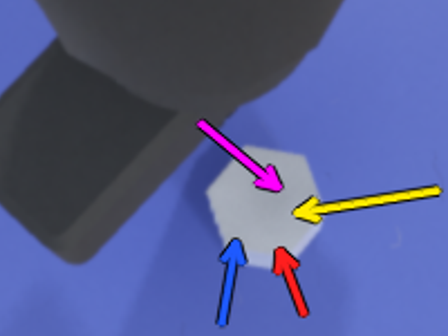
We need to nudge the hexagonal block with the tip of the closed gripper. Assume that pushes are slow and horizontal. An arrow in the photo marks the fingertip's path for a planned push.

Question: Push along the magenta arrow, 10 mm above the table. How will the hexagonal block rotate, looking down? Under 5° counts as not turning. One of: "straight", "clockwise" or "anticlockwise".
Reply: clockwise
